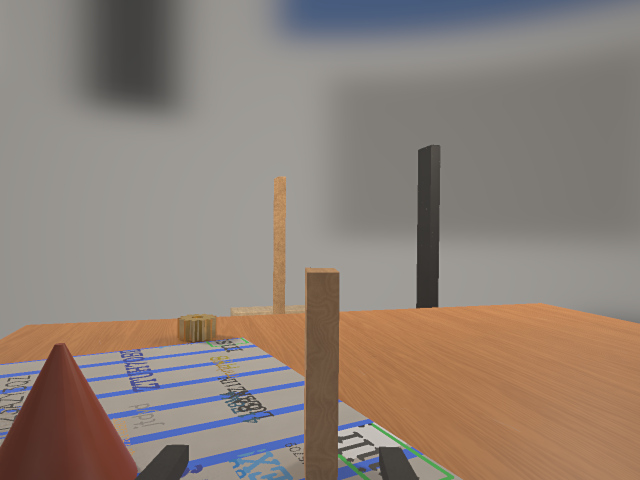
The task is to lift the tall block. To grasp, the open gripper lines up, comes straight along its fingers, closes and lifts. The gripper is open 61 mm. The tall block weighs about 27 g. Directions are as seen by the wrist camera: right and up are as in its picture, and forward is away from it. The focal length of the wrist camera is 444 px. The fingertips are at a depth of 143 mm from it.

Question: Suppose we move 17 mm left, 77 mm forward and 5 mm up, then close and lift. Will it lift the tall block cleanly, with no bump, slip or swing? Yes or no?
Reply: No
